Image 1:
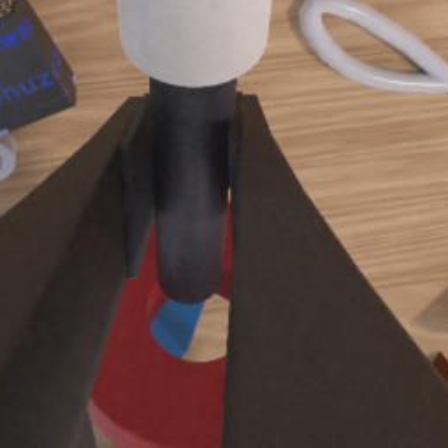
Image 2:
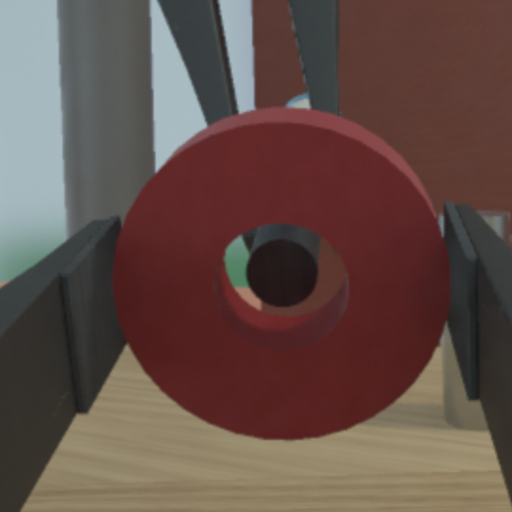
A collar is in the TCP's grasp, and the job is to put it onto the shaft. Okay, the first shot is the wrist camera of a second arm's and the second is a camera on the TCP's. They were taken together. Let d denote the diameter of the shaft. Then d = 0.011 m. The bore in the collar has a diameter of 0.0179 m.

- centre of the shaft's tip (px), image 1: (189, 273)
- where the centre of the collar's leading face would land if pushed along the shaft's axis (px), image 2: (288, 247)
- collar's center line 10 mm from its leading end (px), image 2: (281, 284)
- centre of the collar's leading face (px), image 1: (199, 309)
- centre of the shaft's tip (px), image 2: (281, 273)
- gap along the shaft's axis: 4.8 mm
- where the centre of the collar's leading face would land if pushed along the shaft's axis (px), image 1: (200, 295)
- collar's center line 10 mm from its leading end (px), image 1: (198, 334)

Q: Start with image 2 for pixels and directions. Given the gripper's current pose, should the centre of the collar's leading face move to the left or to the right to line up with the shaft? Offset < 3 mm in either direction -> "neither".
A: neither
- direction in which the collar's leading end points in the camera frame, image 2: [0.02, -0.22, 0.97]
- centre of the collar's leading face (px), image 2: (286, 258)
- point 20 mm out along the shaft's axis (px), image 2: (270, 330)

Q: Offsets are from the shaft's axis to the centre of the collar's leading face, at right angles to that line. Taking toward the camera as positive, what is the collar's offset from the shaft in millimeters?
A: 4.3 mm

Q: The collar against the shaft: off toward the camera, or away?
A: toward the camera

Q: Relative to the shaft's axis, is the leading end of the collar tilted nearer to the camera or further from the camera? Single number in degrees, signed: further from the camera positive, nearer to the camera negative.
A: 0
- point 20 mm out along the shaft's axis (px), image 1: (188, 326)

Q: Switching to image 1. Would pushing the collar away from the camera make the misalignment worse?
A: No

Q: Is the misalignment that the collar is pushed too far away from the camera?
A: No
